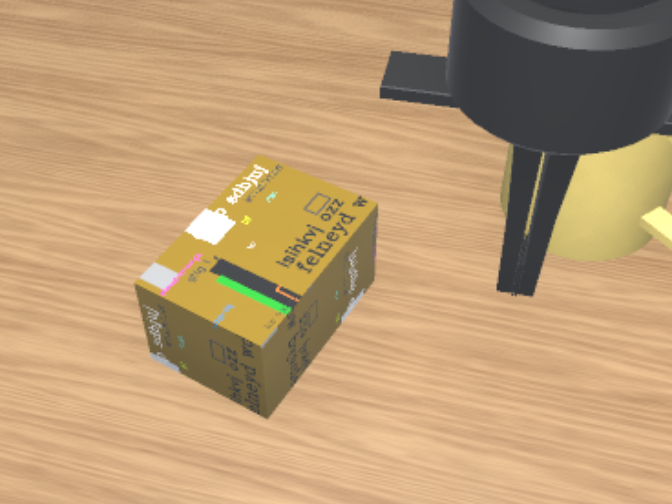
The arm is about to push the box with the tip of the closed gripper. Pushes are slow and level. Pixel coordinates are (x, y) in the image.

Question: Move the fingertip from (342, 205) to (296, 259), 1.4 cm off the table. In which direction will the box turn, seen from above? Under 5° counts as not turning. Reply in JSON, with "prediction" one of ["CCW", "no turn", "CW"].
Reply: {"prediction": "no turn"}
